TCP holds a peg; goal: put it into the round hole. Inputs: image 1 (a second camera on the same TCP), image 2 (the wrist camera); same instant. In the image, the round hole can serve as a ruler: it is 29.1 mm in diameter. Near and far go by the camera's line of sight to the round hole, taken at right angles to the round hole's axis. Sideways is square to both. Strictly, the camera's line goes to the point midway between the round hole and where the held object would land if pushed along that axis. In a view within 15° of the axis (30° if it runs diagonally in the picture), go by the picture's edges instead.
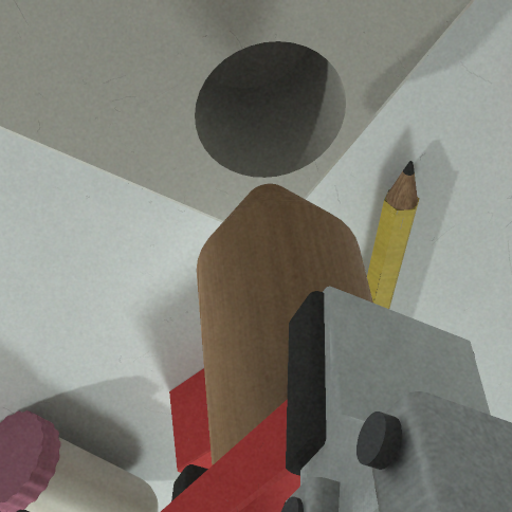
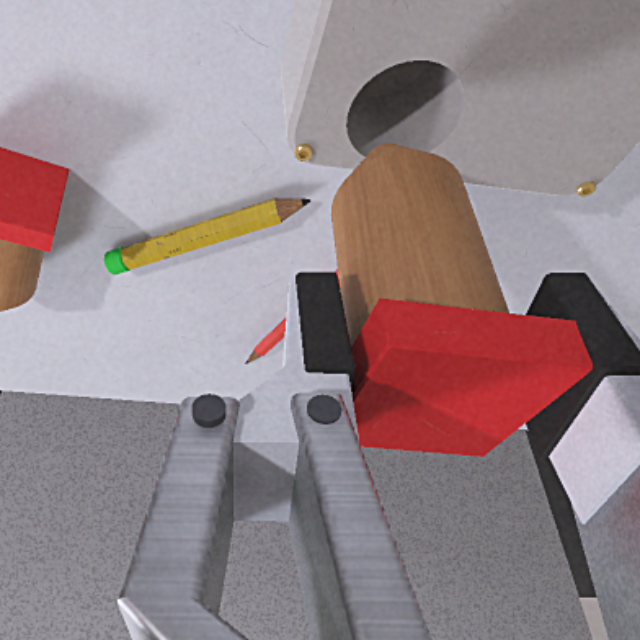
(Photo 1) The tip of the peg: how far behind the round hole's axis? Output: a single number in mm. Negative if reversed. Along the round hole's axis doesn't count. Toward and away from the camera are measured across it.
6
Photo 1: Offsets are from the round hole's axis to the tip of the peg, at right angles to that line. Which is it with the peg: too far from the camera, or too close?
Too far from the camera, 6 mm.
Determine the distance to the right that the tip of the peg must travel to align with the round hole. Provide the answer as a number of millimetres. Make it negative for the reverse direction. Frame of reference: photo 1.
4
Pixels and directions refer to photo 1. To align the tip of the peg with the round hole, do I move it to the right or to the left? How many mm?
4 mm right
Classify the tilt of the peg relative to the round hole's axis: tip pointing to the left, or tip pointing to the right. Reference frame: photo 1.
right
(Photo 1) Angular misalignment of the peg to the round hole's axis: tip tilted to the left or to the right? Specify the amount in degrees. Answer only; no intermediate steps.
2.4° right
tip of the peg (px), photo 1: (268,201)
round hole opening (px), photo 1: (271,114)
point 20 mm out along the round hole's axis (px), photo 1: (288,183)
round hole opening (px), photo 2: (404,116)
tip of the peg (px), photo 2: (384,158)
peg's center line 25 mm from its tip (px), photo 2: (401,231)
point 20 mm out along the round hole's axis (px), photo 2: (419,167)
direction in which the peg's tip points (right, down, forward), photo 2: [0.02, -0.81, 0.58]
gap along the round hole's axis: 16 mm
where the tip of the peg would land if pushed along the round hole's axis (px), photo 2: (374,117)
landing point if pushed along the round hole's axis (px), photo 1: (255,146)
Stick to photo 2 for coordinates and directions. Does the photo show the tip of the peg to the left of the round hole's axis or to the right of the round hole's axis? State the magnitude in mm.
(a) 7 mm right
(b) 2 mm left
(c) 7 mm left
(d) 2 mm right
c
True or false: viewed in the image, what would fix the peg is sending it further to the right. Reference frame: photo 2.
True
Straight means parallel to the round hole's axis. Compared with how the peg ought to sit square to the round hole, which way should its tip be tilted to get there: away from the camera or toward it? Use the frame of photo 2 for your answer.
Toward it
